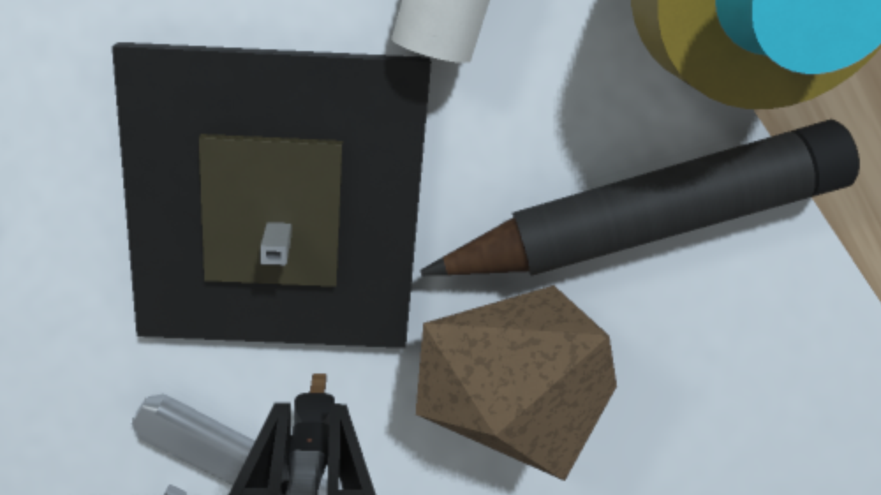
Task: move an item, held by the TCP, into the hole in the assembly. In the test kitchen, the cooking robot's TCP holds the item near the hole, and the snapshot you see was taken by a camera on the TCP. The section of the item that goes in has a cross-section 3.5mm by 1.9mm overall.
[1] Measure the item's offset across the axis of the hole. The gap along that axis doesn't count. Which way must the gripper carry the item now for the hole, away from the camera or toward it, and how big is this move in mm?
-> Toward the camera, 25.3 mm.

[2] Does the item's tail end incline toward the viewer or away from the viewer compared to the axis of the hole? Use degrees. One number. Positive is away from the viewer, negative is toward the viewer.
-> -14

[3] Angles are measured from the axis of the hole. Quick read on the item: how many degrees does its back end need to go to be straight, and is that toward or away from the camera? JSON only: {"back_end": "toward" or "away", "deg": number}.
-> {"back_end": "away", "deg": 14}

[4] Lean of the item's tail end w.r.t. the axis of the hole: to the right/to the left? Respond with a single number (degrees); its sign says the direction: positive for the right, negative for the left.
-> -2

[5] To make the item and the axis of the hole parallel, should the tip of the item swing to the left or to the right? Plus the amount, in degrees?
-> left, 2 degrees

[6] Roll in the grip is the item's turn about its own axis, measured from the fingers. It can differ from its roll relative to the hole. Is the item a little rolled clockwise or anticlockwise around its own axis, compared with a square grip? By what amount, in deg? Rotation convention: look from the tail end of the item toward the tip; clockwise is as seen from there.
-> Can't tell exactly from this view: somewhere between 10 degrees clockwise and 22 degrees anticlockwise. I'd look again from closer, or from another side.

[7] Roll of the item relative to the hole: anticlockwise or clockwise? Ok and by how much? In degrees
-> Unclear from this view: probably between 8 degrees clockwise and 24 degrees anticlockwise. I'd look again from closer, or from another side.

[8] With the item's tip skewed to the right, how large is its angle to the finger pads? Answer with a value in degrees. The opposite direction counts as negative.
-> 1
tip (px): [319, 376]
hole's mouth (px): [273, 255]
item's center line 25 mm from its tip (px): [313, 416]
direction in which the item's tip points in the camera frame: [0.01, -0.21, 0.98]
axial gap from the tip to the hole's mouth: 12.1 mm
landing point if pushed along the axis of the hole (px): [321, 350]
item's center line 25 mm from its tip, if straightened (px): [314, 440]
